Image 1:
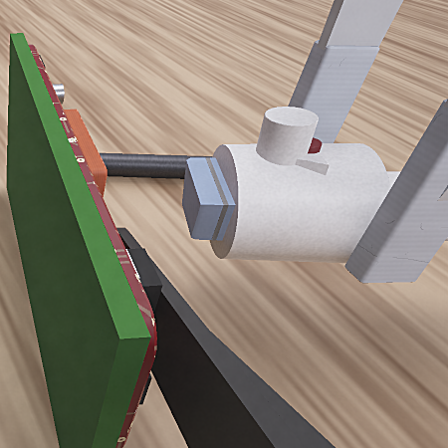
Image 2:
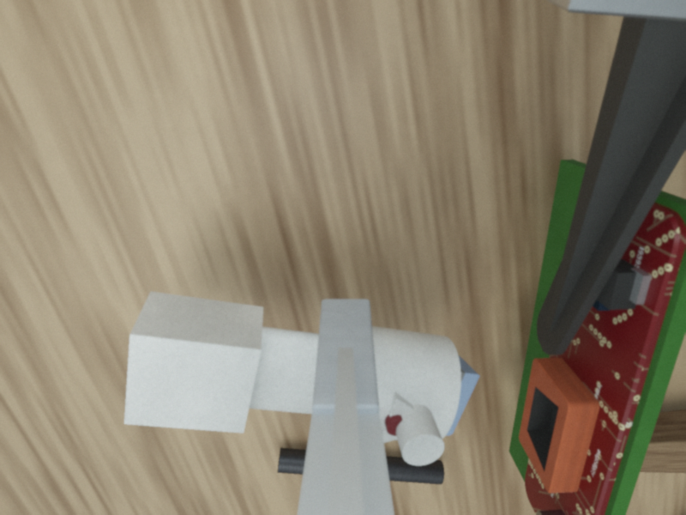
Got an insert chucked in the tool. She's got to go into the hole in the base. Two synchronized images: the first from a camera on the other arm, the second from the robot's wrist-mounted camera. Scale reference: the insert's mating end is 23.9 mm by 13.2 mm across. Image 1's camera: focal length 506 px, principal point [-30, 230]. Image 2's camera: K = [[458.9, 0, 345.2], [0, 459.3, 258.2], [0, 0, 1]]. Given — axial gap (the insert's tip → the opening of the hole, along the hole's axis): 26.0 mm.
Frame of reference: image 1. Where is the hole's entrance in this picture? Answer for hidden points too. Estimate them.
[85, 172]
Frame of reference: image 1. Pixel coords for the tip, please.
[189, 200]
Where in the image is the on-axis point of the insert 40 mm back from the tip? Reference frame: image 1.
[358, 203]
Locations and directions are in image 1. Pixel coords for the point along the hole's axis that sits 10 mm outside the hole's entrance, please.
[121, 170]
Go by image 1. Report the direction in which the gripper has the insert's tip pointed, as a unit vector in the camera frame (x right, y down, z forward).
[-0.98, -0.03, 0.21]
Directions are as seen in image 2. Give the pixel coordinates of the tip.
[458, 390]
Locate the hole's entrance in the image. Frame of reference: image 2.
[540, 424]
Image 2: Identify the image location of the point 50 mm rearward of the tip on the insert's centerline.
[297, 373]
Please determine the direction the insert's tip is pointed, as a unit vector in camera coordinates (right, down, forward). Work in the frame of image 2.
[0.96, 0.16, 0.22]
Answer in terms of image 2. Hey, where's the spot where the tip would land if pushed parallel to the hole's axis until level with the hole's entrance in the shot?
[541, 387]
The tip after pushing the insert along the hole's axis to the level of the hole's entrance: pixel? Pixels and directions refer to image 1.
[94, 206]
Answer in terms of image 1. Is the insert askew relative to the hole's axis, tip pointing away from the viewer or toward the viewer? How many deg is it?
Away, 14°
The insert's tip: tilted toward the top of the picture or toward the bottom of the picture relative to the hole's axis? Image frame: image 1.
Up
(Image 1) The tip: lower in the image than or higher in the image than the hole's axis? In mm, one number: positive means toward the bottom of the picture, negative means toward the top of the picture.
9
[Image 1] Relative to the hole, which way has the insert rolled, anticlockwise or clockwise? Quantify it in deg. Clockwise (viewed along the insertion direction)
Clockwise, 4°
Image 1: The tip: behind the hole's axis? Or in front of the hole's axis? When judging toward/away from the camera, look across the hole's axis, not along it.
In front
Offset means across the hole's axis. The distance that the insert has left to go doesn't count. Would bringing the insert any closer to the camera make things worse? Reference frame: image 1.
Yes
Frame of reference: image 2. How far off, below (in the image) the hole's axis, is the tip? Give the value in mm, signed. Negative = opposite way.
-11
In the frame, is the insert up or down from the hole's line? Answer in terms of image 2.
It's up from the line in the frame.
